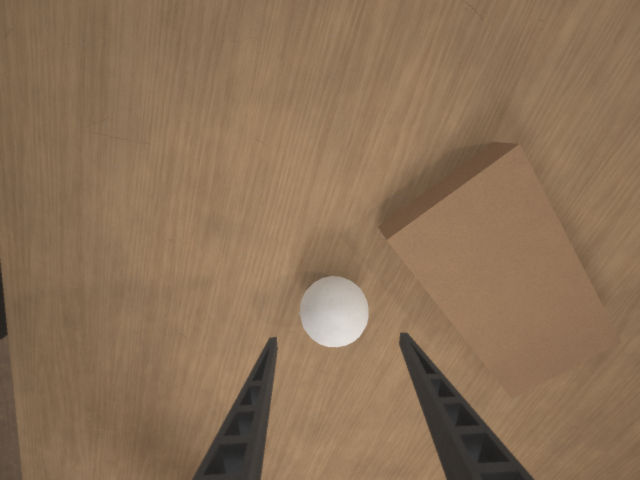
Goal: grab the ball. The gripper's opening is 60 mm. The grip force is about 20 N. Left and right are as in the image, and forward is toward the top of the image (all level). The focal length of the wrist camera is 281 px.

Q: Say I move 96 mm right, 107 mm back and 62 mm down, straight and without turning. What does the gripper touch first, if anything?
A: Nothing

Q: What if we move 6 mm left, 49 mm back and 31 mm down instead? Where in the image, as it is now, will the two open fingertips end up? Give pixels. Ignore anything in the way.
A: [277, 368] and [368, 365]

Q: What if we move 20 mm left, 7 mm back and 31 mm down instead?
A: [249, 317] and [349, 313]

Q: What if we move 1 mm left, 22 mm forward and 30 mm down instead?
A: [279, 273] and [386, 269]
